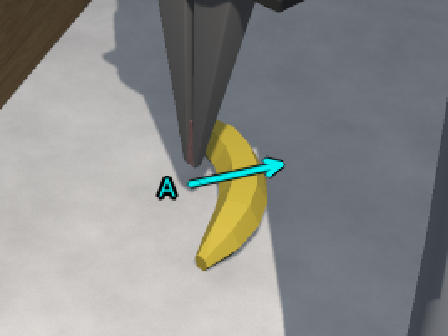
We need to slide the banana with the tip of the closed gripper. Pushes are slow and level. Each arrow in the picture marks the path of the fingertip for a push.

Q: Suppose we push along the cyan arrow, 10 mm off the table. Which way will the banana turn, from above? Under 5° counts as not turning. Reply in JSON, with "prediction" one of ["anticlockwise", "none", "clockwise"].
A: {"prediction": "clockwise"}
